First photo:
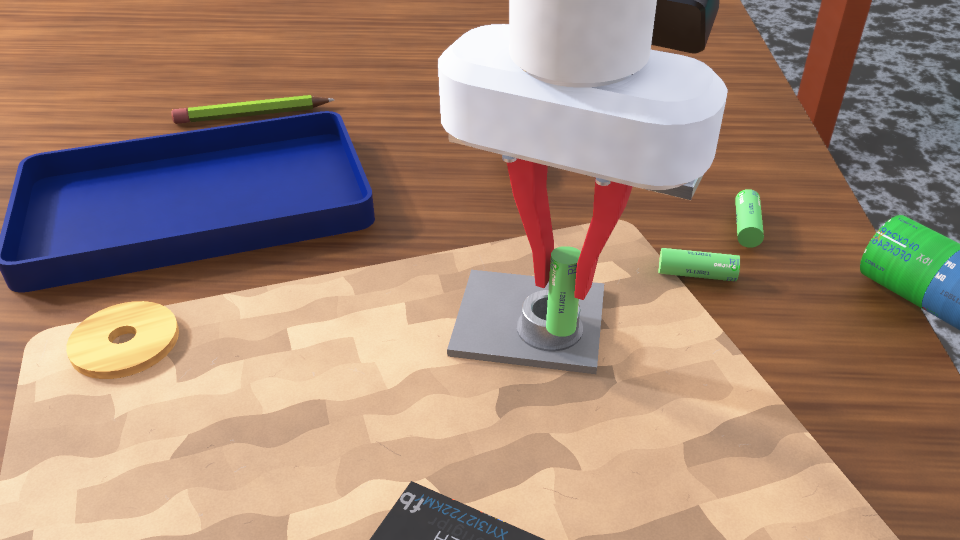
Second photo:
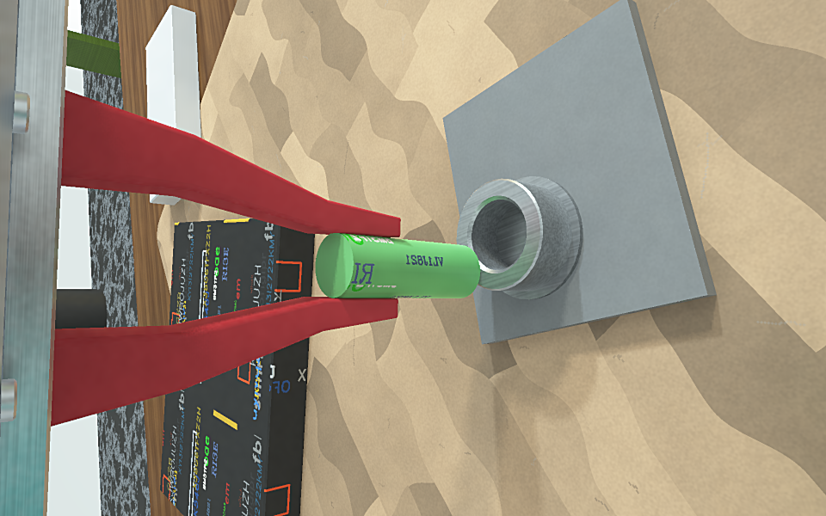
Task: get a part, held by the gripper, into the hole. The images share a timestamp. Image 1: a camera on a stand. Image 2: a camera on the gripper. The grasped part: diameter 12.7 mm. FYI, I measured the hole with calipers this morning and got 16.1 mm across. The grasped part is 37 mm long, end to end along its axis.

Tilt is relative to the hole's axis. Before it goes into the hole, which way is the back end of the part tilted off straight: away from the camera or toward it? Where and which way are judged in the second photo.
The back end is tilted 2° toward the camera.
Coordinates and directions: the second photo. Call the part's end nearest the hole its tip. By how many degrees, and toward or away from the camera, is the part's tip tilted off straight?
2 degrees, away from the camera.
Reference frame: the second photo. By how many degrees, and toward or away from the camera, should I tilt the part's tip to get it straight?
2 degrees, toward the camera.
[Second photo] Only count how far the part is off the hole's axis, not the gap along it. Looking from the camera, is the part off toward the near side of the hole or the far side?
Far side
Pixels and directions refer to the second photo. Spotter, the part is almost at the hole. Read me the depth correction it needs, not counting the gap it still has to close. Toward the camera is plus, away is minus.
+9.9 mm
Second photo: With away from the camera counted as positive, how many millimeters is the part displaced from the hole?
9.9 mm
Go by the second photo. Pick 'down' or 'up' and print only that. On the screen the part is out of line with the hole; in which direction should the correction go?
up
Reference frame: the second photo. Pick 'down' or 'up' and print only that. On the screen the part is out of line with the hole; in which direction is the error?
down
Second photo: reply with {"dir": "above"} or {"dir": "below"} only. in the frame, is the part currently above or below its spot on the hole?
{"dir": "below"}
